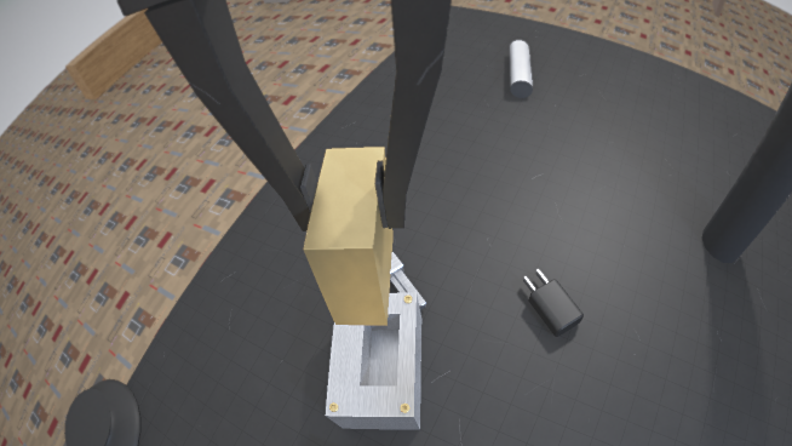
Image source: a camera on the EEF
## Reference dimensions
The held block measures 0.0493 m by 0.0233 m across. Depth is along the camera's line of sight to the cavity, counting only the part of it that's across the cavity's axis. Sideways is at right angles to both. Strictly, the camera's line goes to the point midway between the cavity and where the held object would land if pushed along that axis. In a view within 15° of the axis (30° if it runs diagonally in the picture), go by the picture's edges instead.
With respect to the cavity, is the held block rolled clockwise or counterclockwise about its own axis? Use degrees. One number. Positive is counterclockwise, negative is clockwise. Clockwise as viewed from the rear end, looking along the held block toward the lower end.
0
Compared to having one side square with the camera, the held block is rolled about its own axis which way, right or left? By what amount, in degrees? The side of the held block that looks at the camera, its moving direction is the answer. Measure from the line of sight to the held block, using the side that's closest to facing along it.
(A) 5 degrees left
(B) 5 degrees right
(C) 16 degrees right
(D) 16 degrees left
D
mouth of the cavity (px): [380, 349]
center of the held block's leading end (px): [365, 277]
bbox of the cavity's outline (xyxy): [359, 313, 399, 386]
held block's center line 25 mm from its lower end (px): [358, 246]
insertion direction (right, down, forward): [0.05, 0.43, 0.90]
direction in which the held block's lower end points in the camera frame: [-0.02, 0.44, 0.90]
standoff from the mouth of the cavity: 86.4 mm
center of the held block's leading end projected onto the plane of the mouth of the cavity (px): [392, 346]
